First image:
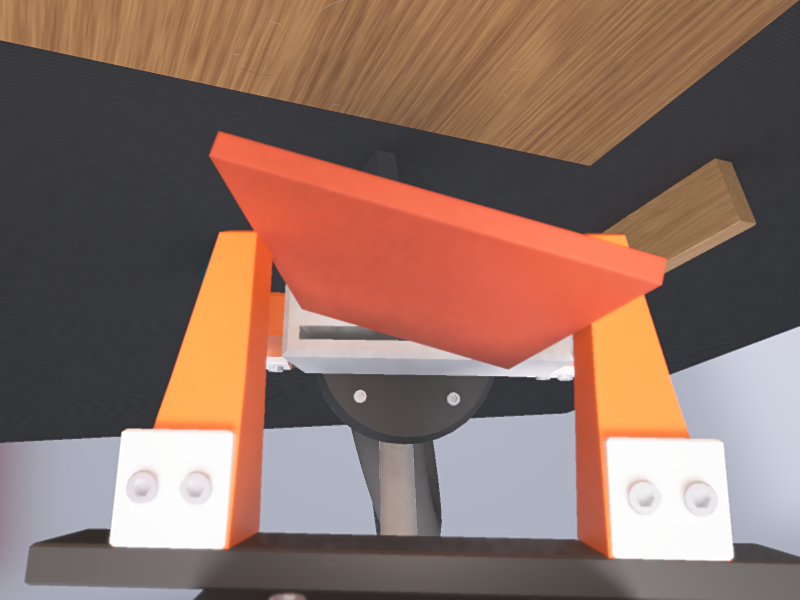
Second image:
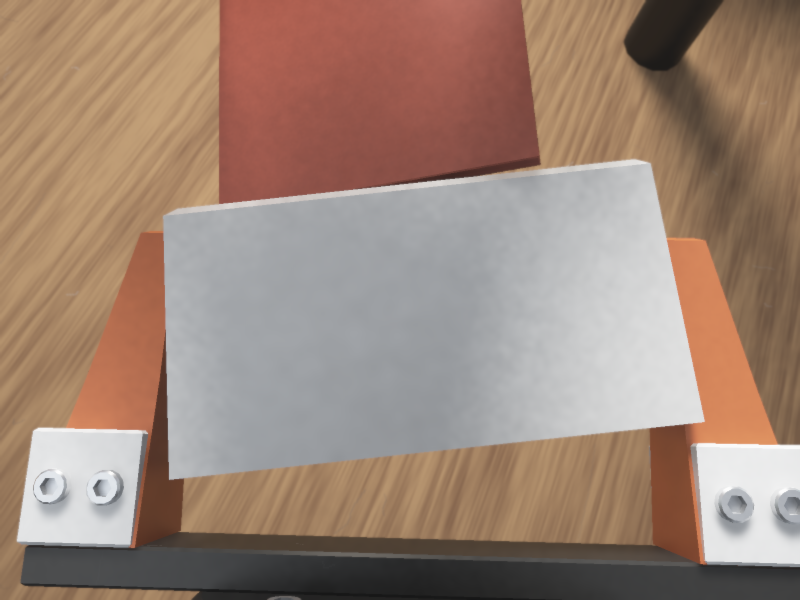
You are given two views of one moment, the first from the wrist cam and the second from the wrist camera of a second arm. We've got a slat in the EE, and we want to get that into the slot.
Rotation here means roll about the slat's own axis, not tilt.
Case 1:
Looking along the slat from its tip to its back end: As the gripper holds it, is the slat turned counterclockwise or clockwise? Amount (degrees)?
counterclockwise, 15.2°

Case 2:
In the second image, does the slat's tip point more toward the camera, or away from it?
toward

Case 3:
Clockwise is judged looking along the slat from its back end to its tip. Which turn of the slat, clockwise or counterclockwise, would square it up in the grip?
counterclockwise
